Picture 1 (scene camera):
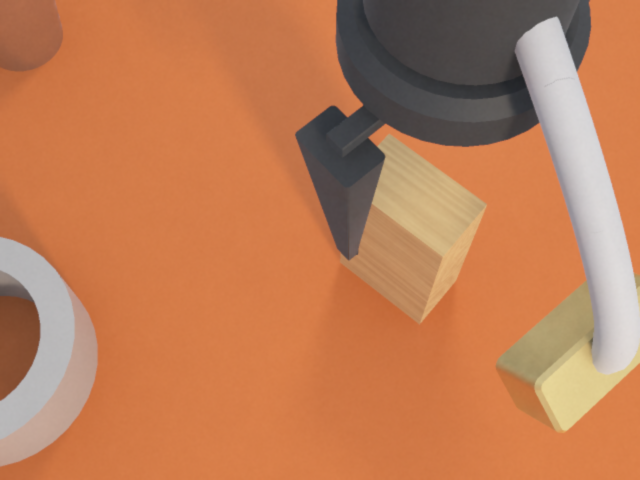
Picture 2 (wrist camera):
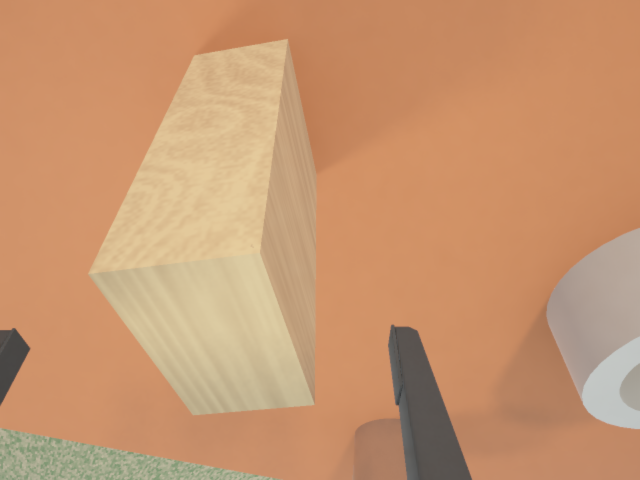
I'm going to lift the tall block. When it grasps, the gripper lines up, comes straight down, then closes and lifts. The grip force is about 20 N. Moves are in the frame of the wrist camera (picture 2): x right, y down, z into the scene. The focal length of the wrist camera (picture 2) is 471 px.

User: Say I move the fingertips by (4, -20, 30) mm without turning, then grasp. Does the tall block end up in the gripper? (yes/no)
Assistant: yes
